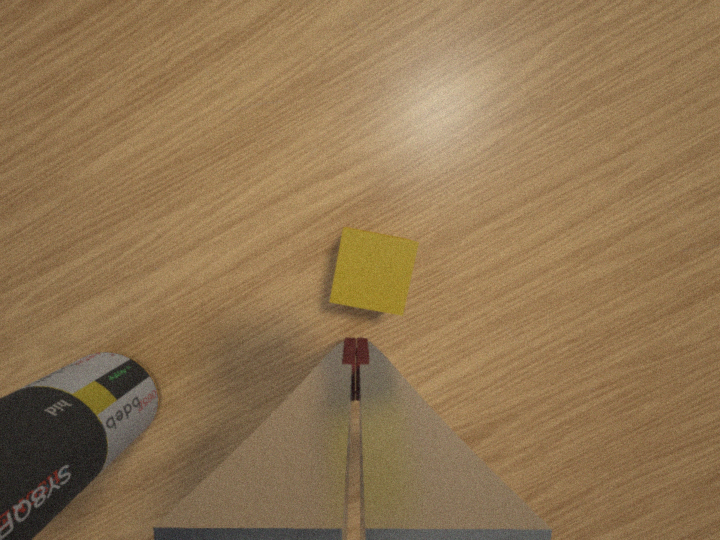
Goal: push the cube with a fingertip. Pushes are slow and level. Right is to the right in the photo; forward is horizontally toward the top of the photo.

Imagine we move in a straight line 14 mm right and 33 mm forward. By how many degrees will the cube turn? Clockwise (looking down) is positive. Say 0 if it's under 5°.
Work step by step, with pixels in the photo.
The push goes from (355, 352) to (384, 287).
In the photo, it goes mostly up.
The center of mass is at (371, 267).
The push's line passes right of the center of mass.
Pushing up, right of the center of mass, turns it counterclockwise.
Answer: -11
